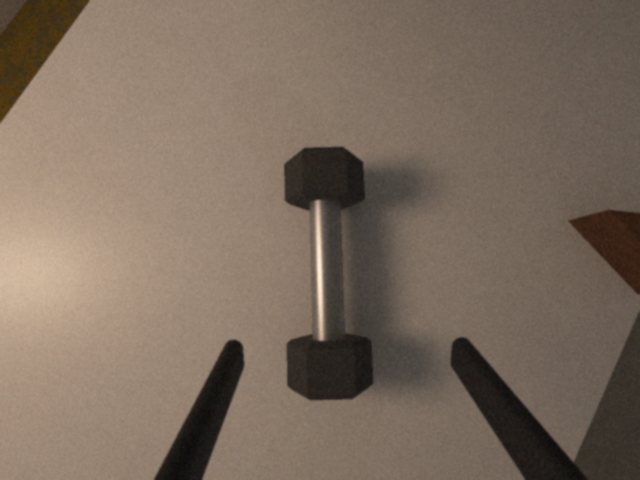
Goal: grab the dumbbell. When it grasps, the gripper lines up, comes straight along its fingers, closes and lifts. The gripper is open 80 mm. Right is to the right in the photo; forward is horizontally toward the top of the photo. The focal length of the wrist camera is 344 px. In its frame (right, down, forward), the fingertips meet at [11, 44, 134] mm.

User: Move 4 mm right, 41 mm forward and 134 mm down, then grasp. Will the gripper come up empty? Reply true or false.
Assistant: false

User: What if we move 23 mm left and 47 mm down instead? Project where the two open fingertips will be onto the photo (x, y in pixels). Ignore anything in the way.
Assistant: [220, 337] and [373, 335]

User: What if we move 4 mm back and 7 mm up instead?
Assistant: [240, 368] and [457, 366]

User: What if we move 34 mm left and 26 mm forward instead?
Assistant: [162, 287] and [362, 285]

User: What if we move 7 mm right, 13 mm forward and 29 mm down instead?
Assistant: [272, 314] and [439, 312]
